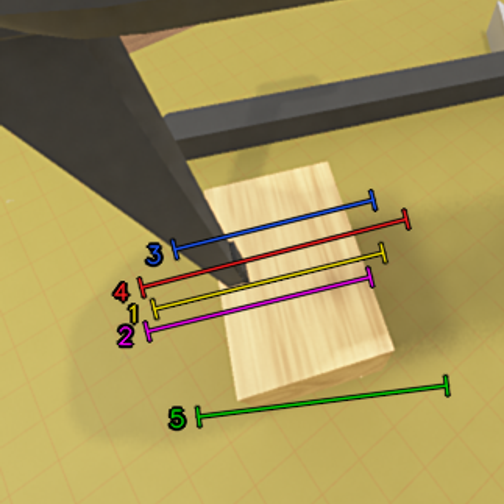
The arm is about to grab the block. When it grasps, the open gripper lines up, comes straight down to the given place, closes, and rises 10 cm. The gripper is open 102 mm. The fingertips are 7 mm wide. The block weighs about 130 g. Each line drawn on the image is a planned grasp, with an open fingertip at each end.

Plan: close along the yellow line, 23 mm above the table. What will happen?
It's held firmly, and lifts cleanly.
